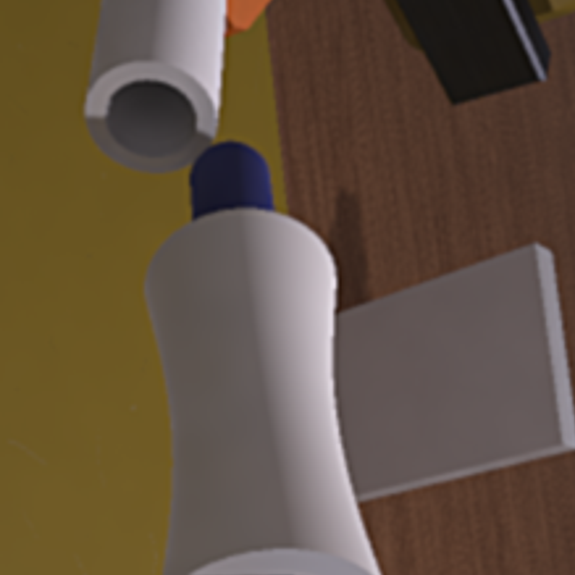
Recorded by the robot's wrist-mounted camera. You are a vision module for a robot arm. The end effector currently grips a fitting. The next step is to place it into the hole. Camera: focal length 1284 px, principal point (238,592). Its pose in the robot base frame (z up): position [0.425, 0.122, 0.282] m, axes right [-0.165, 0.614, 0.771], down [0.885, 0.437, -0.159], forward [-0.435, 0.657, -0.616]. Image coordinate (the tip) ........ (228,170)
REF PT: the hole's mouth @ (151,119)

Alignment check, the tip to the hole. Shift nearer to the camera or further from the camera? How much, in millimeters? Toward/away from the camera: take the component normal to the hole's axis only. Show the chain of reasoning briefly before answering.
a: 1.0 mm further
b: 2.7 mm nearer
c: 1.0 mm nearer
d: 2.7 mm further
Tip at (228,170), hole at (151,119)
Gap along the axis ≈ 1.5 mm
Pushed straight in, it lands at (229,157)
Its miss has a component of 29.2 px further from the camera
Scale that way ≈ 10.75 px/mm
Offset = 29.2 / 10.75 = 2.7 mm
Answer: b
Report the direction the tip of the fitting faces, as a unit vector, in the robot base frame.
[-0.96, 0.00, -0.29]
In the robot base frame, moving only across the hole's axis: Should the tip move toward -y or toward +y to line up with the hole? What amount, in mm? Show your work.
Move to the right ≈ -6.2 mm, along [-0.12, 0.69, 0.71]
Move further from the camera ≈ -2.7 mm, along [0.11, 0.72, -0.68]
y: -6.2 × 0.69 + -2.7 × 0.72 = -6.2 mm
Answer: -y, 6.2 mm
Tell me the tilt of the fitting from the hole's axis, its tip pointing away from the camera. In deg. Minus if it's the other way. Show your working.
Tip at (228,170)
30 mm back along its center line: (257,458)
If it were straight, that would be at (209,482)
The difference has a component of 25.3 px nearer to the camera
At about 9.54 px/mm, that's 25.3 / 9.54 = 2.7 mm
Its rear end leans asin(2.7 / 30) = 5° that way, so its tip points further from the camera
Answer: 5
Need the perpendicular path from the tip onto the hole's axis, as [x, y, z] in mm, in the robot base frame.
[0.4, -6.3, -2.6]
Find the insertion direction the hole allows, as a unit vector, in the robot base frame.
[-0.99, 0.00, -0.16]
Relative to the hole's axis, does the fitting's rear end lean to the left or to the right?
Right
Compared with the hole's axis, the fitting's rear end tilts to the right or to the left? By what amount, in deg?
Right, 5°
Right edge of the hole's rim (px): (197,124)
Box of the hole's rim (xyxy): [104, 79, 197, 157]
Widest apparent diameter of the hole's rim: 93 px
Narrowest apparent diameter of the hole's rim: 76 px
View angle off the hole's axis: 38°
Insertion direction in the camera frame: [0.04, -0.85, 0.53]
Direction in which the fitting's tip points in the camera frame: [-0.06, -0.80, 0.59]
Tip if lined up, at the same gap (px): (149,132)
